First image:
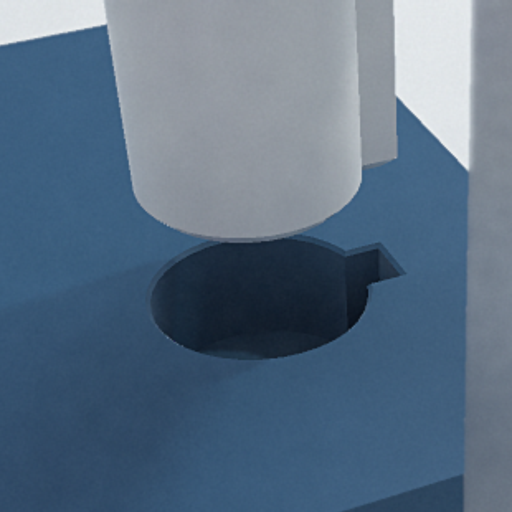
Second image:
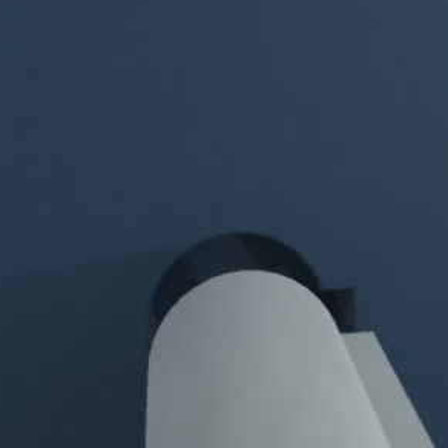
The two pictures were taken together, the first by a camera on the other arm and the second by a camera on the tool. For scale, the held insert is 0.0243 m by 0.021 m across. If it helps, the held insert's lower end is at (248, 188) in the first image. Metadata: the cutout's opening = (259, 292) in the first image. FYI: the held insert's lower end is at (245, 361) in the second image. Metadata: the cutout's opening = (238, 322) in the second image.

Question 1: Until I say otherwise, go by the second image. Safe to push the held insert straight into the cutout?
Yes. It's lined up and straight, so push it straight in.
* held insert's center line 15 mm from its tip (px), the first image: (233, 30)
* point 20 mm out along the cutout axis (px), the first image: (240, 99)
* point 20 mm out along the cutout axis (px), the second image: (253, 400)
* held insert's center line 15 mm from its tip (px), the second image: (259, 431)
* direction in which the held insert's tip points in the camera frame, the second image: [-0.14, -0.05, 0.99]
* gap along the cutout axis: 11.3 mm
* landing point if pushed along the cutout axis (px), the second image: (238, 321)
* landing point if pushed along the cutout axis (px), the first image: (259, 292)
